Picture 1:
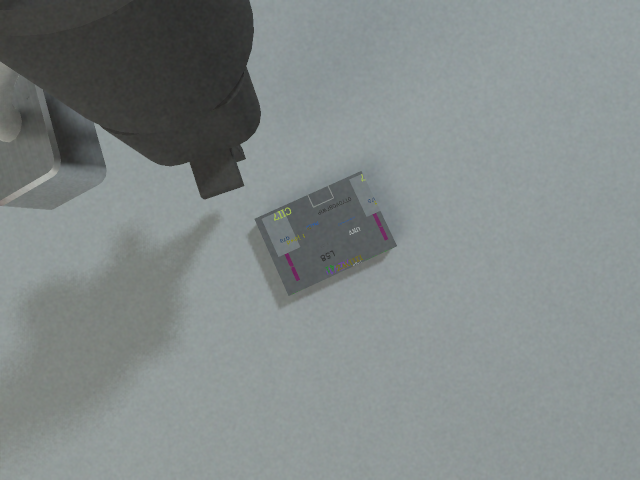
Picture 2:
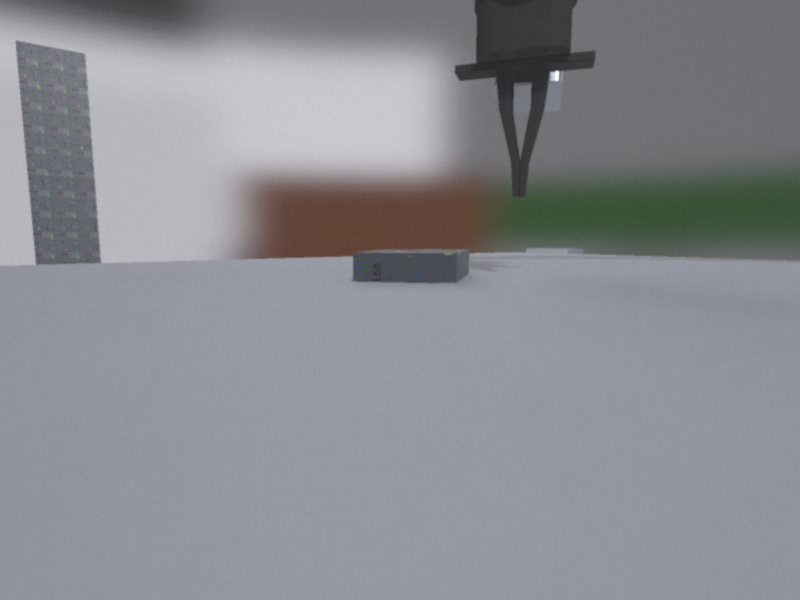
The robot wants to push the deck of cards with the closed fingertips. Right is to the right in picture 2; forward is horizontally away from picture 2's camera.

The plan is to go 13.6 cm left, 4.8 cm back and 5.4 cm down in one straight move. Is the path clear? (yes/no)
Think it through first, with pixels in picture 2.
Path of the gripper's tip: [519, 197] to [329, 274]
Height above the table: 5.9 cm to 0.4 cm
After 11.4 cm, a finger hits the deck of cards at [385, 251].
Answer: no
